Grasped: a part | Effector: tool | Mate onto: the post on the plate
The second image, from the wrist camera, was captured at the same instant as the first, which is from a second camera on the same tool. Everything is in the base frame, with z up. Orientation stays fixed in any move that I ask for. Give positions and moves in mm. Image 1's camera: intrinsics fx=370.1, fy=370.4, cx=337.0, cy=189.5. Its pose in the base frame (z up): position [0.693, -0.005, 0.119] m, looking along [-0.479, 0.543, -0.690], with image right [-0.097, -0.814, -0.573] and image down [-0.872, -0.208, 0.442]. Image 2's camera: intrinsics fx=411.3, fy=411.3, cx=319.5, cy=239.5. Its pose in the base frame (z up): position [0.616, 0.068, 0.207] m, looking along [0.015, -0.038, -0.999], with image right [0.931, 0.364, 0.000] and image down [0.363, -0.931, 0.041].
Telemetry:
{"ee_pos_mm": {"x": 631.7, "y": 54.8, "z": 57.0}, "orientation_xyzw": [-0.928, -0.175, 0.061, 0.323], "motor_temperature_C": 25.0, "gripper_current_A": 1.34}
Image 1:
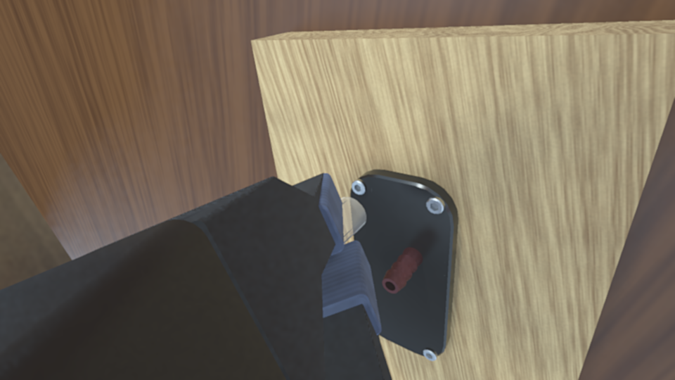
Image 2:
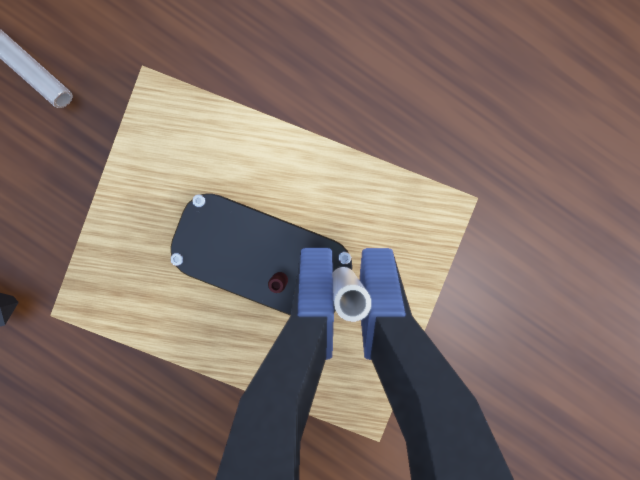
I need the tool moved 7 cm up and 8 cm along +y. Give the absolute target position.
{"x": 631.7, "y": 134.8, "z": 127.0}
